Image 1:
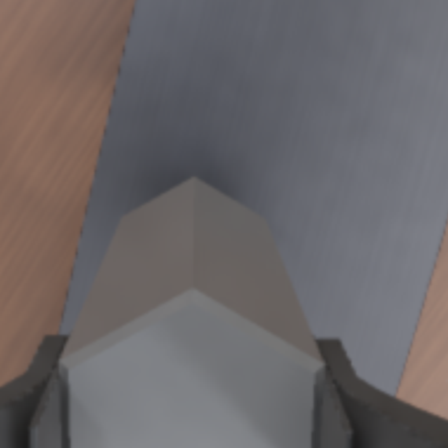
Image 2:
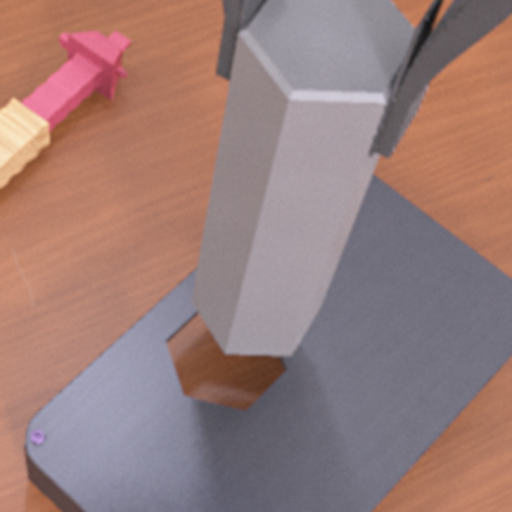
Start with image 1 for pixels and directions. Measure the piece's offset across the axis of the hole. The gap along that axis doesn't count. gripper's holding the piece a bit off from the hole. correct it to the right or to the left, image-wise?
to the left
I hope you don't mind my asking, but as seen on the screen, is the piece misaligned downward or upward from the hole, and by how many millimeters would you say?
Upward, 7 mm
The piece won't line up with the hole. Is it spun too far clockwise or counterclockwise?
It's spun 13.1° too far counterclockwise.
